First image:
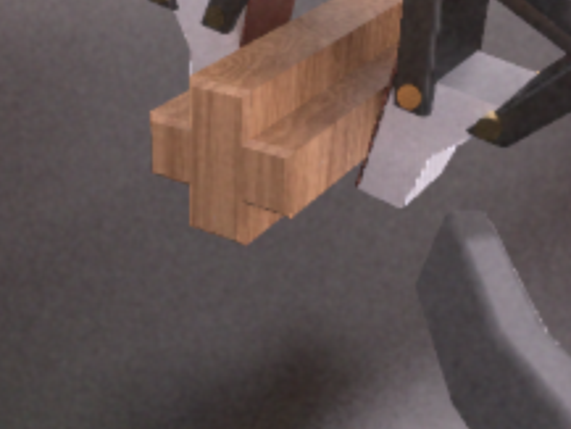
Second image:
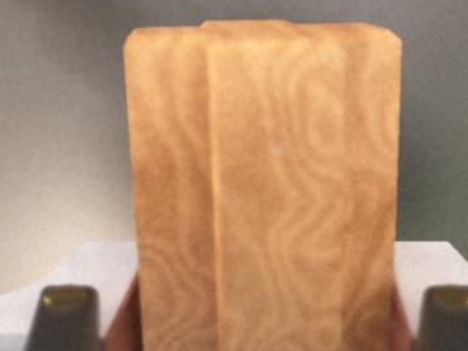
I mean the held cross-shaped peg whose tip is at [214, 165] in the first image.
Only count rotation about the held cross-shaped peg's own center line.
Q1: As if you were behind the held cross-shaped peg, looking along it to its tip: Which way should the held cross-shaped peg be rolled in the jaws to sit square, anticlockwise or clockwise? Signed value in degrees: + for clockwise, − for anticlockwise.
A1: -10
